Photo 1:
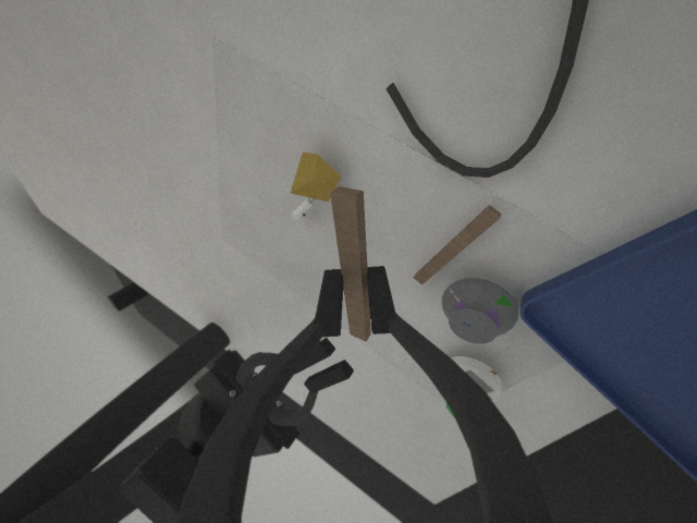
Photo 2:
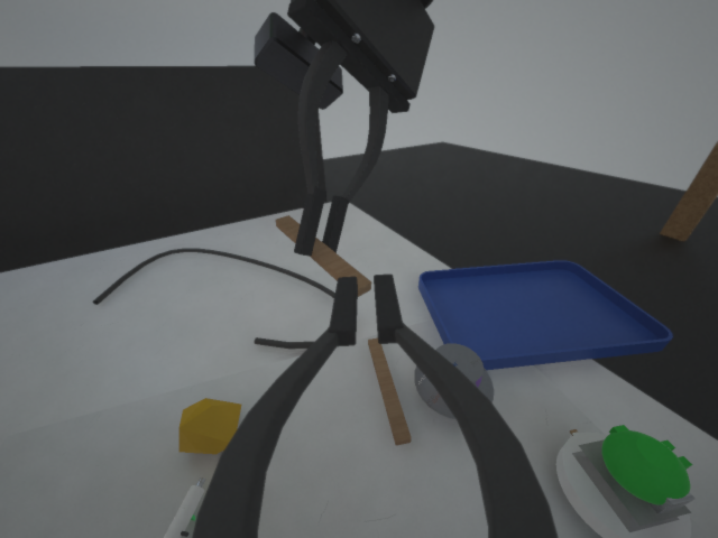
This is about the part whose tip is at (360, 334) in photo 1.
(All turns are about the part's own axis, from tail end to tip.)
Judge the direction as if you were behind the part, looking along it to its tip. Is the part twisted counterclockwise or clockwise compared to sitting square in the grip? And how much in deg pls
Clockwise, 31°
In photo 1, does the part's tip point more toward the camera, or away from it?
Away
